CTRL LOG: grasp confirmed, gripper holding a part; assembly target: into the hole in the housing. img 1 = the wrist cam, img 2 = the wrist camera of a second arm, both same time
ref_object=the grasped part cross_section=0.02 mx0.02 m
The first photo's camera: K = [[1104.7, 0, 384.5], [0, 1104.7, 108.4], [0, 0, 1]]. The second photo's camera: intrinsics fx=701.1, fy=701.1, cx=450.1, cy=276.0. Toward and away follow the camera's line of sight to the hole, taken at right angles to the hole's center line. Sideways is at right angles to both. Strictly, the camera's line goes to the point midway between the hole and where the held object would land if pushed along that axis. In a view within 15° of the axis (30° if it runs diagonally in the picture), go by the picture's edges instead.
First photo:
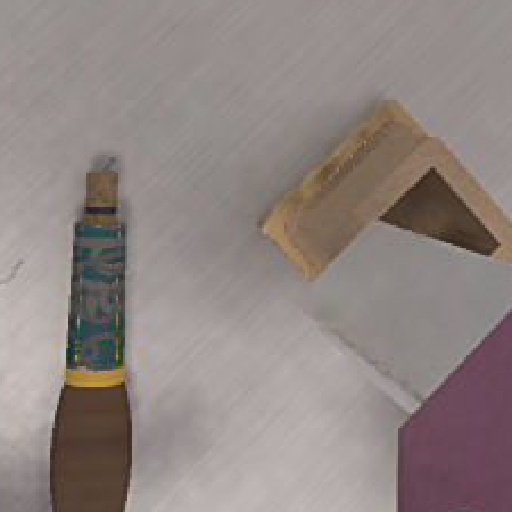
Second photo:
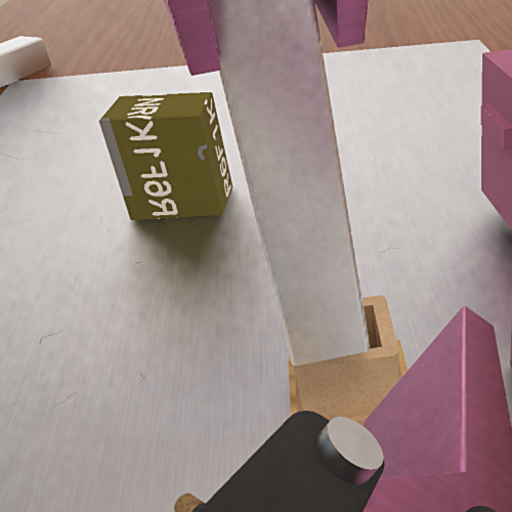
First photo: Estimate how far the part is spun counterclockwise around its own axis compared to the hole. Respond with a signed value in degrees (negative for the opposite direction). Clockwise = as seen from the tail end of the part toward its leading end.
+1

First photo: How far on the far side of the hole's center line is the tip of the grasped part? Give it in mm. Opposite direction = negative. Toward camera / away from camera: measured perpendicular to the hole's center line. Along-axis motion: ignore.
-9

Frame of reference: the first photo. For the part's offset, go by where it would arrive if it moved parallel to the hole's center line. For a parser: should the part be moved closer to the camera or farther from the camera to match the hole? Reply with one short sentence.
It should be moved farther from the camera.

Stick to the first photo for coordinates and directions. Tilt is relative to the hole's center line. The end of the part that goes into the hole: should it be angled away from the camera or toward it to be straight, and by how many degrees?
Toward the camera, 2°

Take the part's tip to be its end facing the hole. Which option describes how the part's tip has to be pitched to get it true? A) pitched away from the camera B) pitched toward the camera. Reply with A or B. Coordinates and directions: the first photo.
B

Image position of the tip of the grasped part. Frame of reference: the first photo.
(374, 299)

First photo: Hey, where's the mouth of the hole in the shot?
(429, 244)

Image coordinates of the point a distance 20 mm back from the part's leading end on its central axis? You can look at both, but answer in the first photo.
(411, 321)

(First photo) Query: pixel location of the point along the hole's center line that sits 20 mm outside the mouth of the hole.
(471, 261)

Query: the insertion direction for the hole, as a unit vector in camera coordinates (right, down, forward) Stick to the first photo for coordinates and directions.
[-0.31, -0.03, 0.95]

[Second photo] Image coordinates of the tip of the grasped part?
(327, 334)

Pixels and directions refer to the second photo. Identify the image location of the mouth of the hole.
(342, 330)

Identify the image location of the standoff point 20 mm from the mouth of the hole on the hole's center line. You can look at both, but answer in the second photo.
(335, 273)

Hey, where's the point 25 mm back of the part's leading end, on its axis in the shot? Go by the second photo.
(311, 255)

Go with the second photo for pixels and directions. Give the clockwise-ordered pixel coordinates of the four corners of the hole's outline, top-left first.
(306, 314), (373, 304), (382, 346), (309, 358)

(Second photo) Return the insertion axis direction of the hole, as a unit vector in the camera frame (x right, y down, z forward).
[0.02, 0.82, 0.57]

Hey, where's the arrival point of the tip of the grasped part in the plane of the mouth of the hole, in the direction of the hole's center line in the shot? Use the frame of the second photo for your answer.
(332, 366)

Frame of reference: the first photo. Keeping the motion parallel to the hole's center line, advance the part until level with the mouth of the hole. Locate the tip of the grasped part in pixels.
(354, 287)

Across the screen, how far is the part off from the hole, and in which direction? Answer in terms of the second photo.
4 mm to the left
